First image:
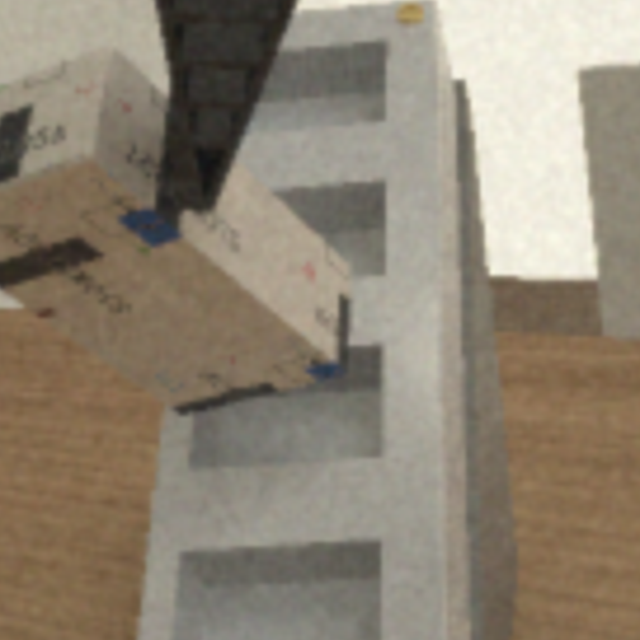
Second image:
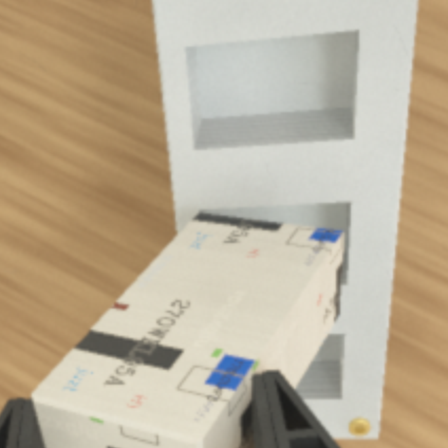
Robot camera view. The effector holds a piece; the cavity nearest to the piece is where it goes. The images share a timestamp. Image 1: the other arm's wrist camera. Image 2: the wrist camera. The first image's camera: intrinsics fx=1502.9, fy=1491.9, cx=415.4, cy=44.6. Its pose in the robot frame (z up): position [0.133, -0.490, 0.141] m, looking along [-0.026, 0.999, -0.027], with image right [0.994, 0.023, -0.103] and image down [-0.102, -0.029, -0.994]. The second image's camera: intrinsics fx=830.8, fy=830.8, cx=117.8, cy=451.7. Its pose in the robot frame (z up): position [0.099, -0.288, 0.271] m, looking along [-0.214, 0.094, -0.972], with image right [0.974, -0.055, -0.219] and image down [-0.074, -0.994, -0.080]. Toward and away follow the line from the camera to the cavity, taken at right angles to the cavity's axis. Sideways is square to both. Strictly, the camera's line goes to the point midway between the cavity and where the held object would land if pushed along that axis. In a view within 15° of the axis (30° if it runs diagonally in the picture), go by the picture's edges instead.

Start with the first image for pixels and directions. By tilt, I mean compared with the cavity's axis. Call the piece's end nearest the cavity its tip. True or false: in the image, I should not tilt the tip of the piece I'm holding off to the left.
False

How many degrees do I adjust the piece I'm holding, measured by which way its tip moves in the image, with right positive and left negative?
-18°

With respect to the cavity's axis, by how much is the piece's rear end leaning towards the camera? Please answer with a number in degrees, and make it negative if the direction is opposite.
-9

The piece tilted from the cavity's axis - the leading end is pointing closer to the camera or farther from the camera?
closer

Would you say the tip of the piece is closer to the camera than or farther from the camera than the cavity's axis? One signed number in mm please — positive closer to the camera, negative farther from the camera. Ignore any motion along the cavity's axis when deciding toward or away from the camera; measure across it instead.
-4.6

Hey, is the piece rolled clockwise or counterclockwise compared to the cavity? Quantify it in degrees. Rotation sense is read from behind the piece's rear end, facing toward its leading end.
0°
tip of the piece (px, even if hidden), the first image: [269, 343]
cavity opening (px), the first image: [287, 405]
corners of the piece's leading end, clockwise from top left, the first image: [199, 317], [349, 274], [346, 372], [189, 413]
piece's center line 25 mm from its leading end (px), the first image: [187, 277]
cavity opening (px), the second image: [274, 248]
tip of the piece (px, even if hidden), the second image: [270, 261]
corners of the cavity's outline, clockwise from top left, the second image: [198, 209], [351, 201], [347, 285], [205, 289]
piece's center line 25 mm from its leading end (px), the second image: [224, 321]
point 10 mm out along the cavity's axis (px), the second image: [273, 270]
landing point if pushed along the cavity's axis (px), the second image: [272, 229]
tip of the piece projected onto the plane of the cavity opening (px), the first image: [287, 381]
